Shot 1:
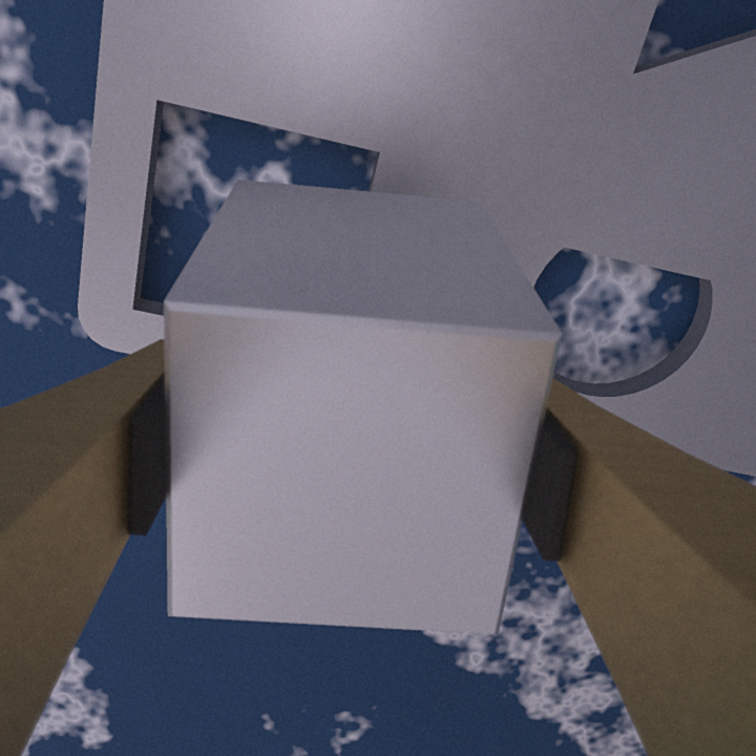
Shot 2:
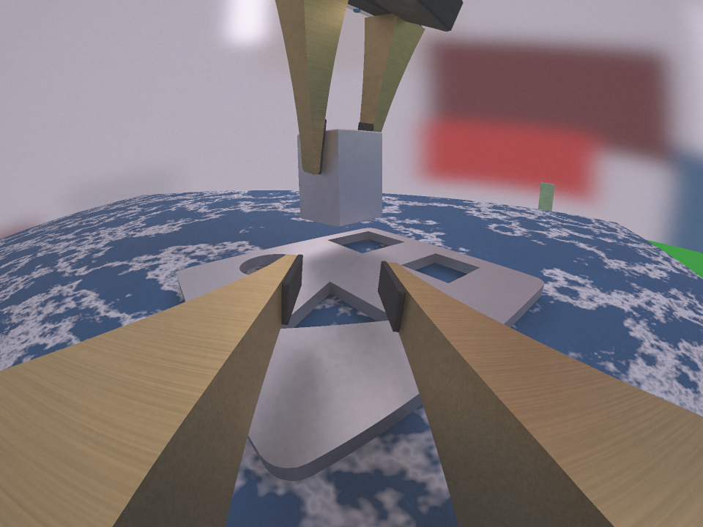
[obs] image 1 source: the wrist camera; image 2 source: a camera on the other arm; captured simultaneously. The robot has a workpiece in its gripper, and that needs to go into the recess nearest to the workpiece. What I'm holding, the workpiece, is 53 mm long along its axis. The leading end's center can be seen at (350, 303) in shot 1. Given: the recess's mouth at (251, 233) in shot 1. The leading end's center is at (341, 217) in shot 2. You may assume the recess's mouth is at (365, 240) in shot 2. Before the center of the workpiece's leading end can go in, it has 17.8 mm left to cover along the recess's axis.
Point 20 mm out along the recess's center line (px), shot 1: (236, 269)
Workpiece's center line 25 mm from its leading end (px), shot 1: (349, 370)
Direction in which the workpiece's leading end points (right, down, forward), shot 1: [-0.03, -0.42, 0.91]
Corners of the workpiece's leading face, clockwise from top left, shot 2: (301, 218), (342, 210), (380, 217), (340, 227)
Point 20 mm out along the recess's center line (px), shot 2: (365, 211)
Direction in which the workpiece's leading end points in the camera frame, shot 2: [0.01, 0.94, 0.35]
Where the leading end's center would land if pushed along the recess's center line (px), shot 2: (341, 245)
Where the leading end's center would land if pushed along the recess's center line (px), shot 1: (350, 268)

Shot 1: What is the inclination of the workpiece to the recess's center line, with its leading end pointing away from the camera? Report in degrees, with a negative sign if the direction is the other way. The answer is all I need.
0

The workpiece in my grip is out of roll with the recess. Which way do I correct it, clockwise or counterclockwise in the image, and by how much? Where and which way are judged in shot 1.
Clockwise, by 8°.

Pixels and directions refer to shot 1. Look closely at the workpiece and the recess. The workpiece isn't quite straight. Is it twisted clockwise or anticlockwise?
anticlockwise

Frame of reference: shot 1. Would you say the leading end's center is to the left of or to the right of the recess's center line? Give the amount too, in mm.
18.0 mm right

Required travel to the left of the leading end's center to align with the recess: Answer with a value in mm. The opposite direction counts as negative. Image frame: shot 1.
+18.0

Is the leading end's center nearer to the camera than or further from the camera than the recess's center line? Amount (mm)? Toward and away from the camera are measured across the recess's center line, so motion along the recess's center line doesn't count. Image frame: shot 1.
2.5 mm further

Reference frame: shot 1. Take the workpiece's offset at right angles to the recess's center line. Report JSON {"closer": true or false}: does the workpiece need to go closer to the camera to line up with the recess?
{"closer": true}

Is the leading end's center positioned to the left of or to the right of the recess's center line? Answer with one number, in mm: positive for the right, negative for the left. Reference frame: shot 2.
-15.6
